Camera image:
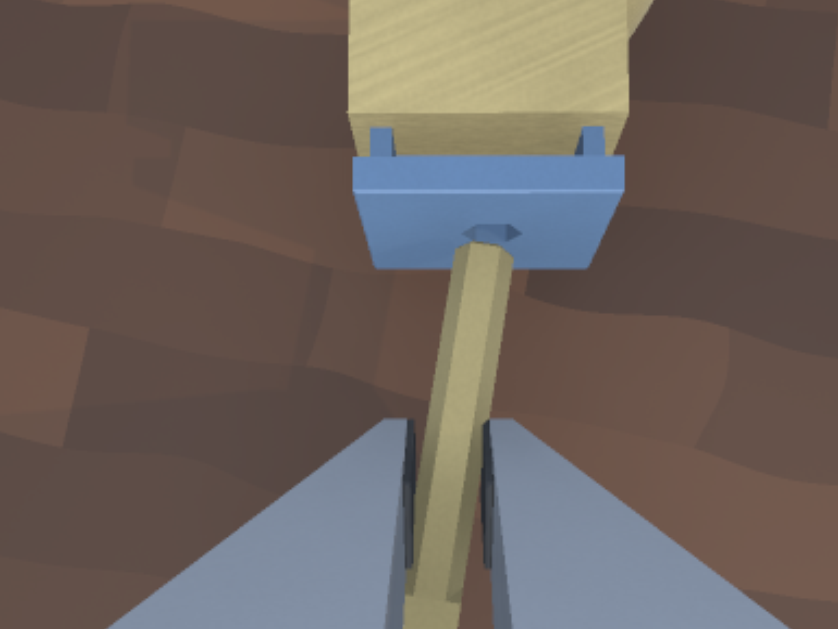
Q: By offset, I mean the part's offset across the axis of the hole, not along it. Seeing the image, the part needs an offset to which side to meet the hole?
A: The right
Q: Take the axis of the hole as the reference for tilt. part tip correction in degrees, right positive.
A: -9
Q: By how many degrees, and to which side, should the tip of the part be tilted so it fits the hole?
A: 9° to the left
